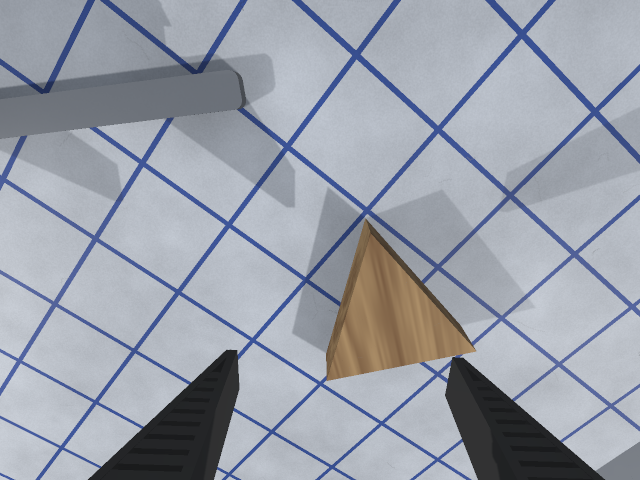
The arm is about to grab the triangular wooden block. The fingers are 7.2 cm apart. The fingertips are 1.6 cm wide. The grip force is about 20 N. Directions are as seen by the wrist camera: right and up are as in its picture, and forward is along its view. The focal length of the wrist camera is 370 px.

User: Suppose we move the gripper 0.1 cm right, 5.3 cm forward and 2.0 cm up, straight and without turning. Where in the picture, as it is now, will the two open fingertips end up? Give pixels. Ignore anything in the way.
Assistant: (263, 289) and (411, 294)

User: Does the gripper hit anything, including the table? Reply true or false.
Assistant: true

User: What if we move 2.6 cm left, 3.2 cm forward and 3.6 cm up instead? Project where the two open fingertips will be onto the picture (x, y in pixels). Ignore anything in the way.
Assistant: (193, 259) and (361, 265)

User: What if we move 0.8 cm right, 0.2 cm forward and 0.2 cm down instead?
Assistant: (263, 374) and (470, 380)

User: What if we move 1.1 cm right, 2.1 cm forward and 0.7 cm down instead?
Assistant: (278, 368) and (458, 374)

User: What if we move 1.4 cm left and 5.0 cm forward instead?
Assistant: (232, 332) and (382, 337)

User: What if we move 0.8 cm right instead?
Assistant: (261, 369) and (471, 376)

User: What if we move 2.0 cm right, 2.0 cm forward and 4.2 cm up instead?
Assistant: (300, 245) and (482, 251)
